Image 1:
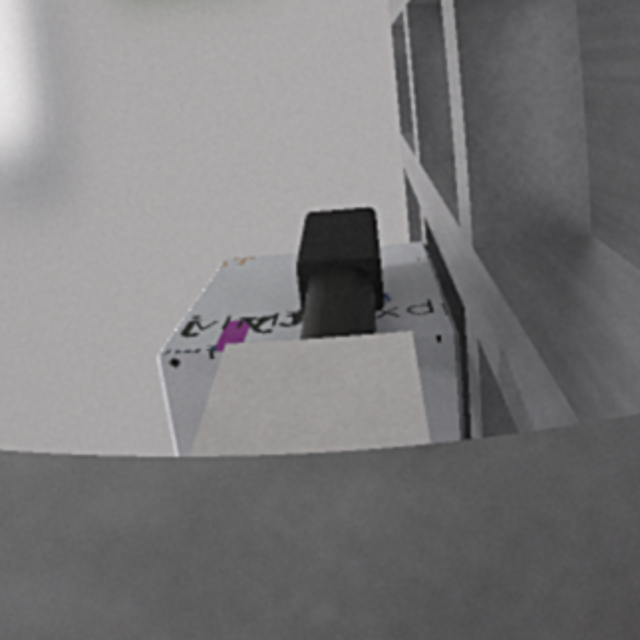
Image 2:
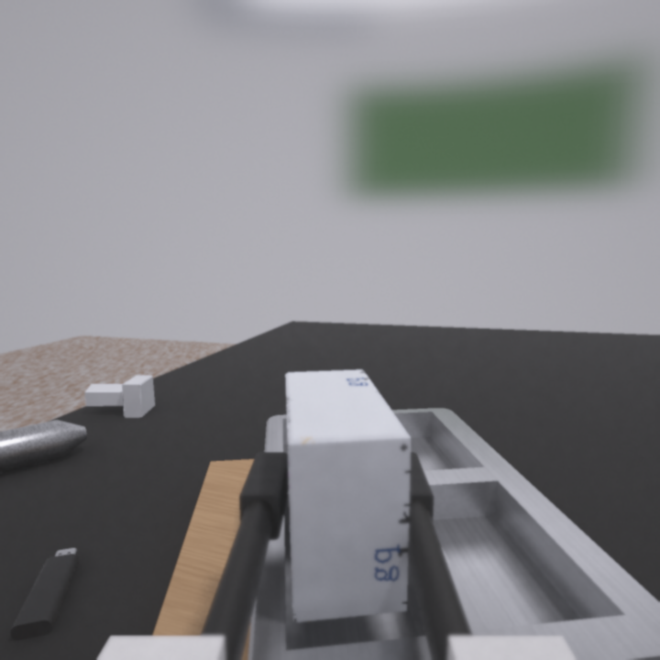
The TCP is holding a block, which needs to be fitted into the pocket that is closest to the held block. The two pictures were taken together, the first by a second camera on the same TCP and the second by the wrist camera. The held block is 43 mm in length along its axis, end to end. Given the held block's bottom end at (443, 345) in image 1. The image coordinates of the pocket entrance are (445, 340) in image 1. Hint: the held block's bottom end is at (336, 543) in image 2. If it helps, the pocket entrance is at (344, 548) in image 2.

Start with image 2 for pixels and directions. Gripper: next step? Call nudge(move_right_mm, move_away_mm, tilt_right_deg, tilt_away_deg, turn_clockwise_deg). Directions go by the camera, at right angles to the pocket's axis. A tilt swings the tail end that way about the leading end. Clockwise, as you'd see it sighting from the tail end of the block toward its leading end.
nudge(2.2, -2.2, 0, 0, 0)
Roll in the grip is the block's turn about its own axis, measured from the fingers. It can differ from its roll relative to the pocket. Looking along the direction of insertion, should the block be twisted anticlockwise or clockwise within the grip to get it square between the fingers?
clockwise
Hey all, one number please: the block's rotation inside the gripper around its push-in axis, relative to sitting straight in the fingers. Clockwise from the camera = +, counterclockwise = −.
-7°
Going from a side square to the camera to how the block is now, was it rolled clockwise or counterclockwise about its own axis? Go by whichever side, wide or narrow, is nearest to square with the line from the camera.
Counterclockwise
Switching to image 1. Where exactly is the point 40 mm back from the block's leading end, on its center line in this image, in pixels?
(221, 362)
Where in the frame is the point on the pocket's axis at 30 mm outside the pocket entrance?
(273, 354)
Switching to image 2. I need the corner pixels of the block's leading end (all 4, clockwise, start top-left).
(291, 496), (361, 491), (402, 611), (297, 622)
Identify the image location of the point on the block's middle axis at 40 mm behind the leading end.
(335, 407)
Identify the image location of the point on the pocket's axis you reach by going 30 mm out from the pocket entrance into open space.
(344, 447)
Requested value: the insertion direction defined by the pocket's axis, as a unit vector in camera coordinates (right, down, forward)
[0.00, 0.98, 0.18]
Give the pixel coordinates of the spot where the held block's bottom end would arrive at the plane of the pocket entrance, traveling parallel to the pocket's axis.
(336, 543)
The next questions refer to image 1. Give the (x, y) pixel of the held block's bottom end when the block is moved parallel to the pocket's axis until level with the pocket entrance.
(444, 345)
